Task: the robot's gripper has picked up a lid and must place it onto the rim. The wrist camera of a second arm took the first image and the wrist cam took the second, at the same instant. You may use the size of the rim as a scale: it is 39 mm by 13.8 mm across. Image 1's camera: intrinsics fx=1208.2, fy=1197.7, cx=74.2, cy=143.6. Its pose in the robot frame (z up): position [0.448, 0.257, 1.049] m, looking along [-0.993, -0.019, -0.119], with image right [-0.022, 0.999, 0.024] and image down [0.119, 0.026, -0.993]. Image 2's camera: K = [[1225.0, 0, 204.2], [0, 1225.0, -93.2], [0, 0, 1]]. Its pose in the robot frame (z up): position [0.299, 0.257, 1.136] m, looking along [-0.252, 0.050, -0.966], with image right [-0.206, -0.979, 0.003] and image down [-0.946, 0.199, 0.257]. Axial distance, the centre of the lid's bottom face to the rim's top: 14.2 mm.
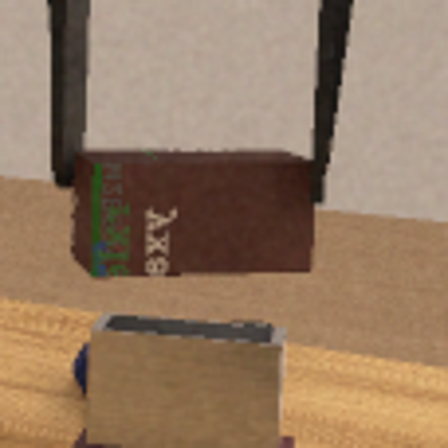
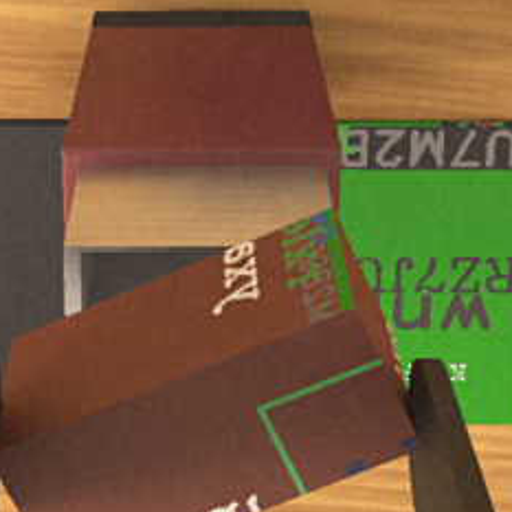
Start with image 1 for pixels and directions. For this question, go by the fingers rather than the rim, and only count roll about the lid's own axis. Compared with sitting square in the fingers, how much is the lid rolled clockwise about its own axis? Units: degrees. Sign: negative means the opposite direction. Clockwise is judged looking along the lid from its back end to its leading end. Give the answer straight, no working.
-25
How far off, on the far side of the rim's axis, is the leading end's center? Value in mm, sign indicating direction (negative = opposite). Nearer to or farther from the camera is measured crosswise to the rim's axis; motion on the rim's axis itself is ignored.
-2.4
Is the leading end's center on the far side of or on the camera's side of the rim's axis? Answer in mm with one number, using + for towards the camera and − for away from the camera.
2.4
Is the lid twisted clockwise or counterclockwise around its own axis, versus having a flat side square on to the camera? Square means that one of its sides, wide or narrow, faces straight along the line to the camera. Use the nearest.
counterclockwise
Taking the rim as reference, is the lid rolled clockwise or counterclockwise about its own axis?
counterclockwise
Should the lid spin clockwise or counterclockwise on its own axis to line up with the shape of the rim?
clockwise
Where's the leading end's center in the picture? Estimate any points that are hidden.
[189, 264]
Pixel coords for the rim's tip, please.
[188, 328]
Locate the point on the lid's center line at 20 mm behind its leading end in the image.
[191, 167]
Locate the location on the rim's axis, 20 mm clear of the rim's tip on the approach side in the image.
[192, 234]
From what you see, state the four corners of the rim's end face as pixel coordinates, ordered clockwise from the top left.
[103, 312], [286, 327], [282, 345], [89, 329]
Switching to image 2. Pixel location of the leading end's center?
[203, 333]
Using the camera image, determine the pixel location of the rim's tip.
[202, 290]
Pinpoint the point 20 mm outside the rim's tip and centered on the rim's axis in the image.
[202, 378]
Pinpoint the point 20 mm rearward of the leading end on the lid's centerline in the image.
[204, 437]
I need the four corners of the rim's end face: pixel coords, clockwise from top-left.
[63, 246], [340, 246], [338, 332], [66, 333]
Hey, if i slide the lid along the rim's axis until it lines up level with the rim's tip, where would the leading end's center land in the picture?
[202, 274]
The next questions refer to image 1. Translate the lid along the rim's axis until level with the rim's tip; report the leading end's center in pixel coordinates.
[186, 331]
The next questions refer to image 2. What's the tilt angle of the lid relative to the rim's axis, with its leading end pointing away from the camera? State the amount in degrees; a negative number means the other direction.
0
